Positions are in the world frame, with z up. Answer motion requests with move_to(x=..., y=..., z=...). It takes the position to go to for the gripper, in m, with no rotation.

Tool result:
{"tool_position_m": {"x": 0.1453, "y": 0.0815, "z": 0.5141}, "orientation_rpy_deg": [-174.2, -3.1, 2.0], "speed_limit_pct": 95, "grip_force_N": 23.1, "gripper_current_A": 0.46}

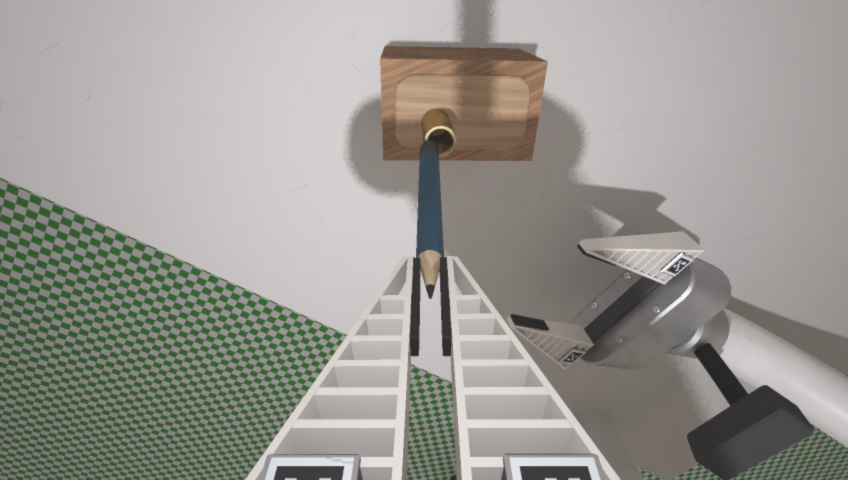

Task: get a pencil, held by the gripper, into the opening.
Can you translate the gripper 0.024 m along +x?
move_to(x=0.1693, y=0.0815, z=0.5141)
